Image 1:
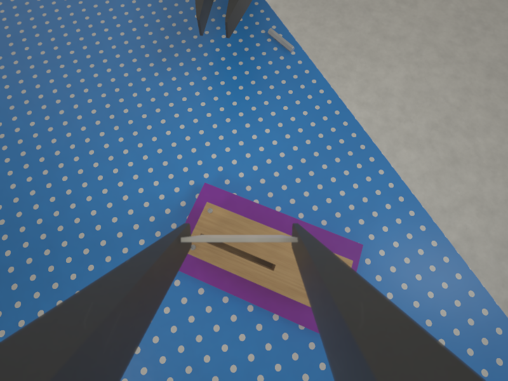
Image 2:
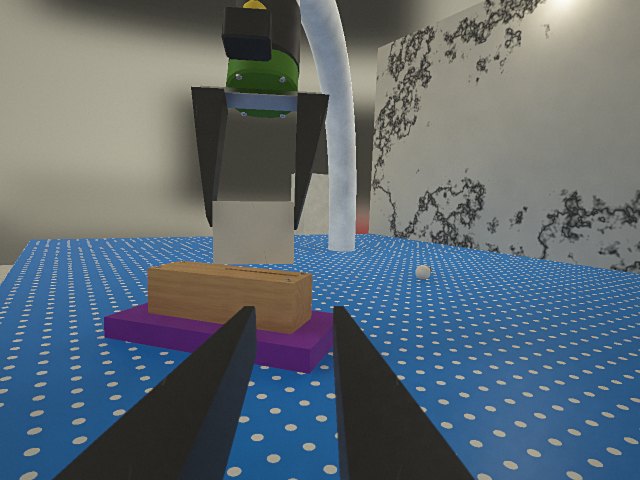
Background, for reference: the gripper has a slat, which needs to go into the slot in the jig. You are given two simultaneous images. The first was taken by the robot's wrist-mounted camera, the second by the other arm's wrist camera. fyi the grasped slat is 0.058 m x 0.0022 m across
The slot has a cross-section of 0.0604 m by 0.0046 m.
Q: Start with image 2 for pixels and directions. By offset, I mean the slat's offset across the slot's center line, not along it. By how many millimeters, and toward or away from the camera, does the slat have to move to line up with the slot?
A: 10 mm away from the camera.
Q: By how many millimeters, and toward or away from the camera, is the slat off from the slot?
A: 10 mm toward the camera.
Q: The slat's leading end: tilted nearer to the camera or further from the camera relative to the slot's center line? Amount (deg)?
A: 5° nearer
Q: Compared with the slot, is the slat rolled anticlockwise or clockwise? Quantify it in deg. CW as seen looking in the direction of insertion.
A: 22° anticlockwise
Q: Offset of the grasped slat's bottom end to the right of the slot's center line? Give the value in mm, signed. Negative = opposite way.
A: -5
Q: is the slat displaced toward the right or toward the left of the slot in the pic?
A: toward the left
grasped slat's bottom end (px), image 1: [242, 236]
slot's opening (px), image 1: [236, 251]
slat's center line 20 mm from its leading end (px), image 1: [241, 237]
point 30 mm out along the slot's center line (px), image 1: [232, 252]
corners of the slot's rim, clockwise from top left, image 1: [200, 233], [275, 264], [273, 271], [198, 239]
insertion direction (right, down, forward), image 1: [0.00, 0.27, 0.96]
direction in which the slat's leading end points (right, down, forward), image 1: [-0.03, 0.19, 0.98]
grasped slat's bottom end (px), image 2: [253, 264]
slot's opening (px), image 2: [260, 272]
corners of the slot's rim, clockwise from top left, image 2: [224, 269], [227, 268], [299, 275], [297, 276]
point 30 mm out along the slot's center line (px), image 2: [261, 232]
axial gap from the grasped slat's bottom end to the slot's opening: 8 mm
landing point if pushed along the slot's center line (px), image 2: [253, 274]
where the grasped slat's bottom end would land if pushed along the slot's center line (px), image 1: [242, 237]
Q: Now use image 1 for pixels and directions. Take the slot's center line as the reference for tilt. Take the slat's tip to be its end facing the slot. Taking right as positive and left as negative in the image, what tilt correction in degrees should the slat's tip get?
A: 2°
